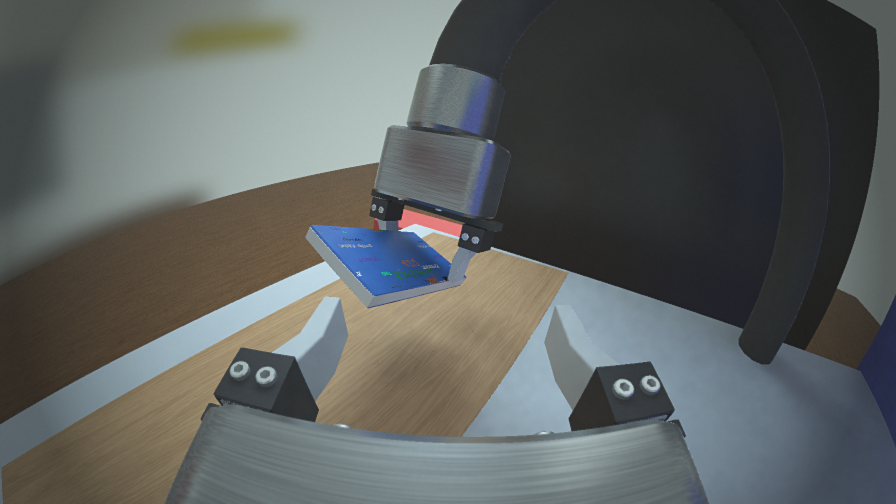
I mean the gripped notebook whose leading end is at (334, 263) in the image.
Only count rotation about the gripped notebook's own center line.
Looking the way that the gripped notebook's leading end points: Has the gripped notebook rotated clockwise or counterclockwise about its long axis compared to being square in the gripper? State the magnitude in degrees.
counterclockwise, 19 degrees
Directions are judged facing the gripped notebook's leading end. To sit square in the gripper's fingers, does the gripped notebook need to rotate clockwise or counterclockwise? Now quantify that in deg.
counterclockwise, 19 degrees
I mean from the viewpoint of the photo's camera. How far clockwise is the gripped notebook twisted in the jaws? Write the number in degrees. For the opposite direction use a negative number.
19
